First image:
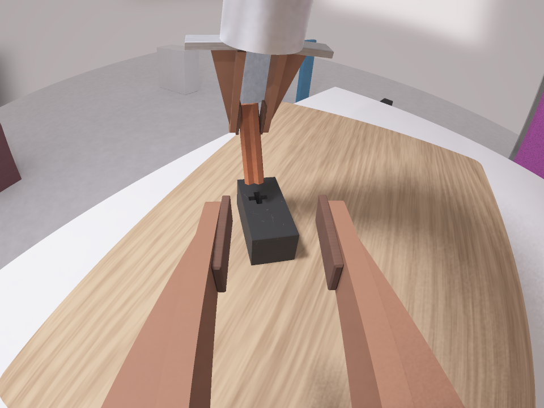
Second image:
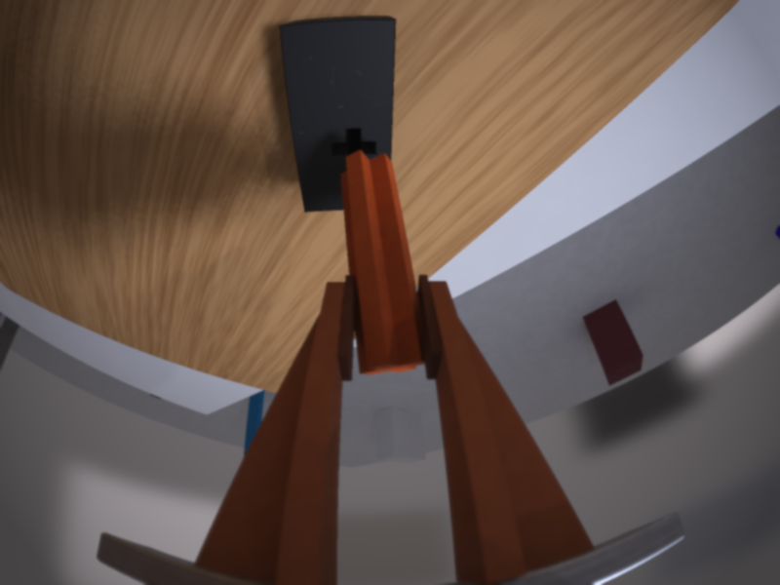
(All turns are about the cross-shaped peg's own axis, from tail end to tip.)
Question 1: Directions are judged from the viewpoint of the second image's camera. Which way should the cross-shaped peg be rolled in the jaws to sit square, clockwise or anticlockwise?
Clockwise

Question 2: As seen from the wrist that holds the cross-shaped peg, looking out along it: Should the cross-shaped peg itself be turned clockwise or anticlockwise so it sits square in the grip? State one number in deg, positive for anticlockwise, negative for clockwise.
-28

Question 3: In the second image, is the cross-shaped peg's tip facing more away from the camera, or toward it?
Away
